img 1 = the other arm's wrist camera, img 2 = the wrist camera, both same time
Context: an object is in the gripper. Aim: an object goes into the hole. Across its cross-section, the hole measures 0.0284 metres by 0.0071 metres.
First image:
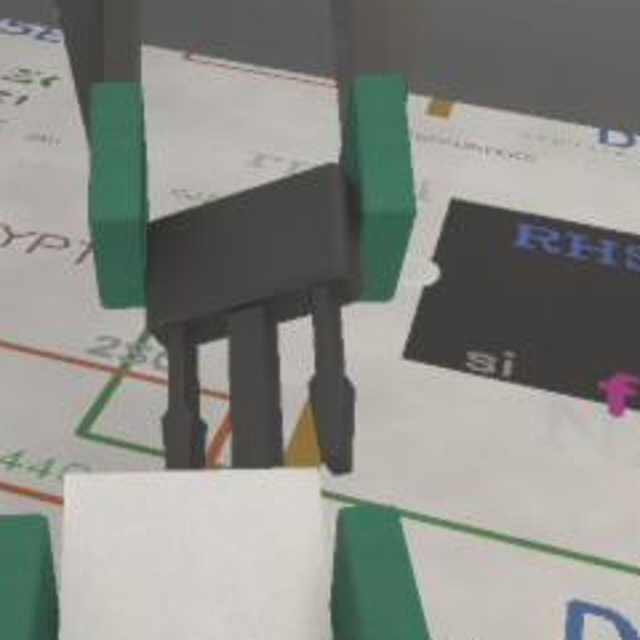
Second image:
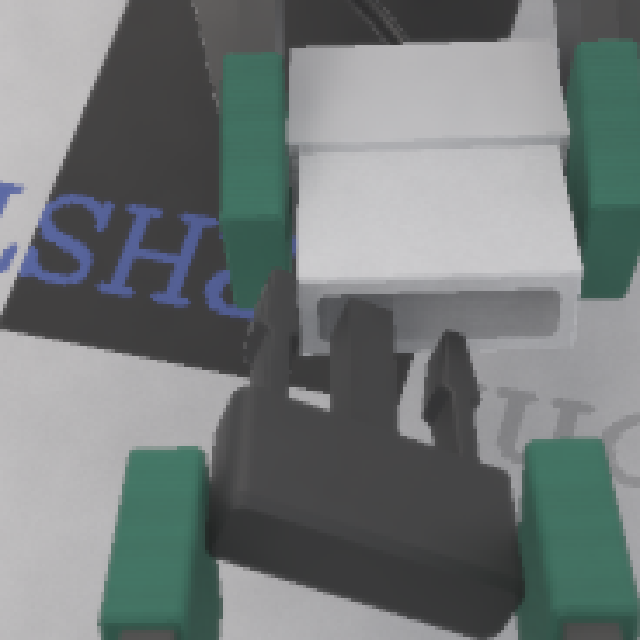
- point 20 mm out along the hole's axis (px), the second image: (447, 430)
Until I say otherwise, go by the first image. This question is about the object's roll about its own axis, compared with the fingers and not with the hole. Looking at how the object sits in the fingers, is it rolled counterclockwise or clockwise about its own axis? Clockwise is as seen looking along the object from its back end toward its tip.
clockwise
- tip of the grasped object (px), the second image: (361, 321)
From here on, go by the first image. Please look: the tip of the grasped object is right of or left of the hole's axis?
right
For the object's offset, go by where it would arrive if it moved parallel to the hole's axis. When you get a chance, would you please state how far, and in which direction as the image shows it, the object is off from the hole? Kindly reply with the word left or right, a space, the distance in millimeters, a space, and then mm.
right 9.0 mm
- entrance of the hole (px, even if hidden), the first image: (191, 492)
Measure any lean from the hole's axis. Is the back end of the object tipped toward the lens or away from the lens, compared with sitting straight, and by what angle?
Toward the lens, 6°
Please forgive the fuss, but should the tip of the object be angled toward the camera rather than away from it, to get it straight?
Yes
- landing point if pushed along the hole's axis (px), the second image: (361, 315)
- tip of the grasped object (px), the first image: (258, 482)
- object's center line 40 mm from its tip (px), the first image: (249, 233)
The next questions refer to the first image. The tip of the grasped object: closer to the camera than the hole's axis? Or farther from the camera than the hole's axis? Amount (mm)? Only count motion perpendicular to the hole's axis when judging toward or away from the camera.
closer, 0.1 mm
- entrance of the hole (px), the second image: (438, 316)
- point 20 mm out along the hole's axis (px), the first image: (189, 370)
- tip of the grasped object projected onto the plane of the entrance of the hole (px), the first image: (259, 488)
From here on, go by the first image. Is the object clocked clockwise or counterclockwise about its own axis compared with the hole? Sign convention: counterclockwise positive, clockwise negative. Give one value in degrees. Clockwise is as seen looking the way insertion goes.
-24
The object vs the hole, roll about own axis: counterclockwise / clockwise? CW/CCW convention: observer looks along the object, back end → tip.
clockwise
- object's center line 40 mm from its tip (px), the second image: (366, 542)
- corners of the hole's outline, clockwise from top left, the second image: (316, 295), (562, 288), (557, 336), (318, 343)
